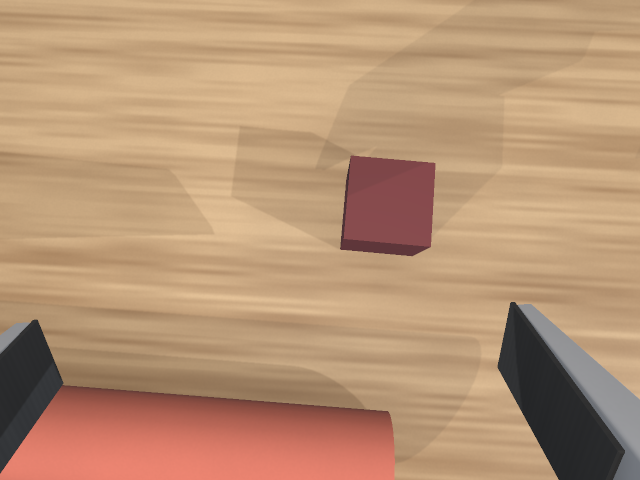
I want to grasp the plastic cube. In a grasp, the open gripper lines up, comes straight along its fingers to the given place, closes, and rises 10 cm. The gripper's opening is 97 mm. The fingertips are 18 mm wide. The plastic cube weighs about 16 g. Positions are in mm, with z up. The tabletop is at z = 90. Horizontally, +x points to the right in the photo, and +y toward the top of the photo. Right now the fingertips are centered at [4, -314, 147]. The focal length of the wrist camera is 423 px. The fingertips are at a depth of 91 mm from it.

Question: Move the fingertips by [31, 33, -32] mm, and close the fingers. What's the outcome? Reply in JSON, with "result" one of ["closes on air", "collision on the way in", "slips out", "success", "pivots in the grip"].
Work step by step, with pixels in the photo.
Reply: Open fingertips: [231, 228] and [554, 216]
Their height above the table: 25 mm
Way in: clear.
The fingers overlap it by 5 mm from their tips.
Width at the pads: 26 mm
Once gripped, the pads press on it about 5° from head-on.
Weight: about 16 g
Center of mass: [384, 209]
The pads can hold that.
Answer: {"result": "success"}
